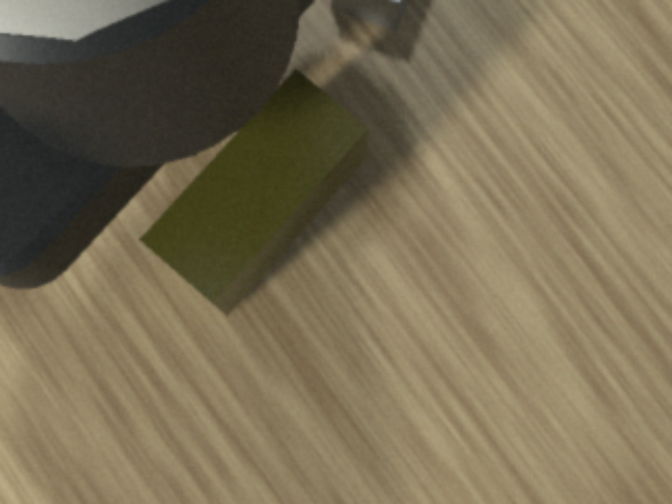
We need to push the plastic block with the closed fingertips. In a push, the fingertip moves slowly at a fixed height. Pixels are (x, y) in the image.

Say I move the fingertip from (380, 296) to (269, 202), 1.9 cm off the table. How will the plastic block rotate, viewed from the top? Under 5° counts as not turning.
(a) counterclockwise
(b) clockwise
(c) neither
c
